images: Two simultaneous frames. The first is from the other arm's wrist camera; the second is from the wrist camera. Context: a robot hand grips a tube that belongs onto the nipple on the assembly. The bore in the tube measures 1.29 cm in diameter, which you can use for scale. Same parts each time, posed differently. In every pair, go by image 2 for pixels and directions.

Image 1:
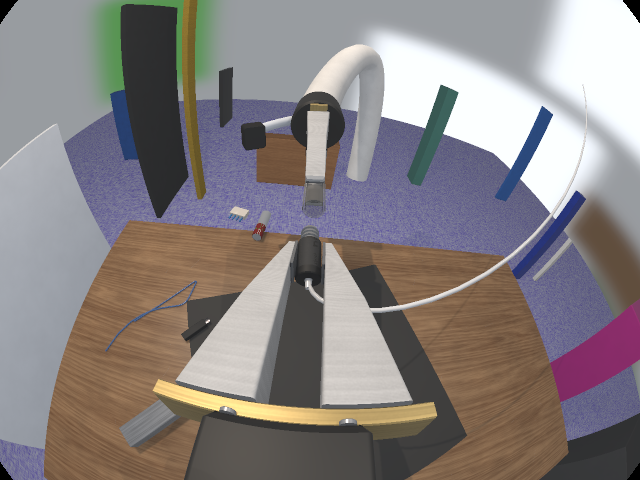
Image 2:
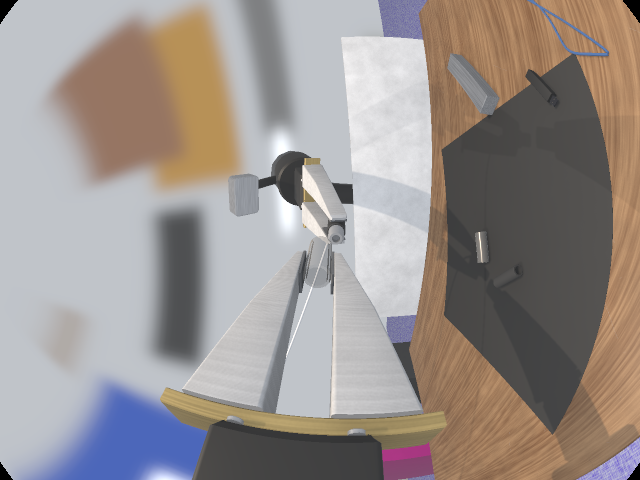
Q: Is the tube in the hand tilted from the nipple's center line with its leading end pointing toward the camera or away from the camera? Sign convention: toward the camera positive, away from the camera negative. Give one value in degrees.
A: 1
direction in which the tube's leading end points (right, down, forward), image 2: [0.06, -0.43, 0.90]

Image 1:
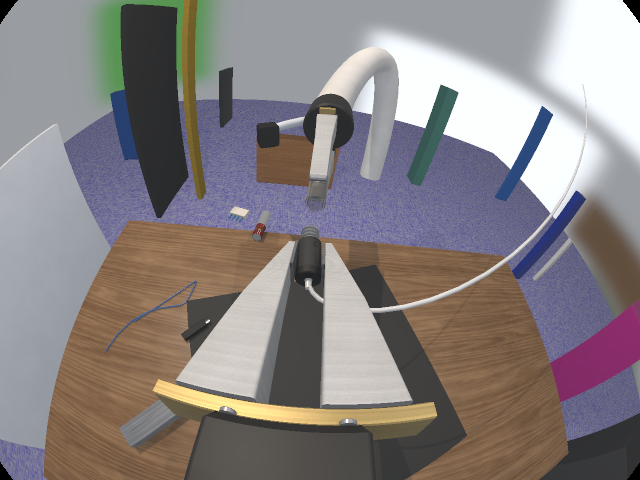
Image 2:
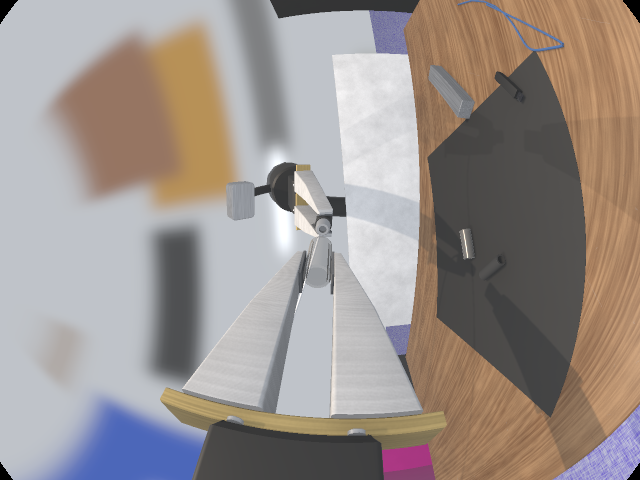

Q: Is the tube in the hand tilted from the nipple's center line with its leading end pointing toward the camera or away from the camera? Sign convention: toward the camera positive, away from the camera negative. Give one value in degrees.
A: 5
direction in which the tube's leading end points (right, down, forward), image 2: [0.06, -0.43, 0.90]

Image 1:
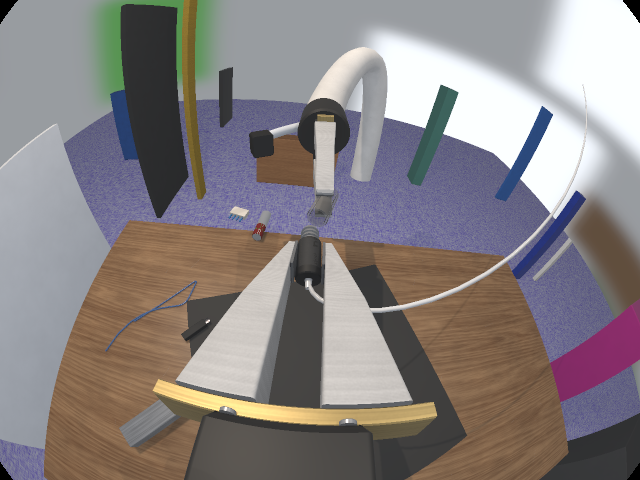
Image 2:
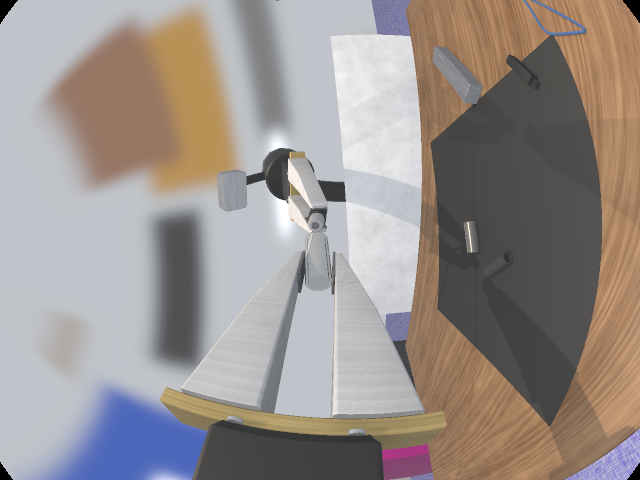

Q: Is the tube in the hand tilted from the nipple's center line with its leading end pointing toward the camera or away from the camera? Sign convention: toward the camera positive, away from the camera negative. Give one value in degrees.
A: 14
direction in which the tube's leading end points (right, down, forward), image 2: [-0.05, -0.65, 0.76]

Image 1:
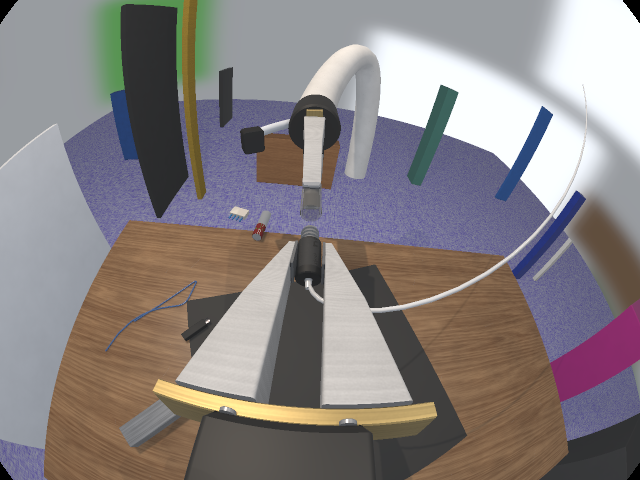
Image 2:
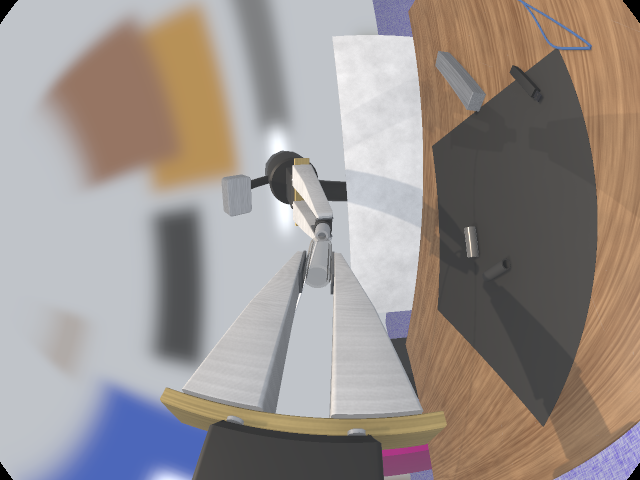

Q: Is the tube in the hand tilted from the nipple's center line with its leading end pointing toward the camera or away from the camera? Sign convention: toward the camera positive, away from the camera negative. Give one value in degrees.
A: 0
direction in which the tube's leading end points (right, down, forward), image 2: [0.06, -0.43, 0.90]
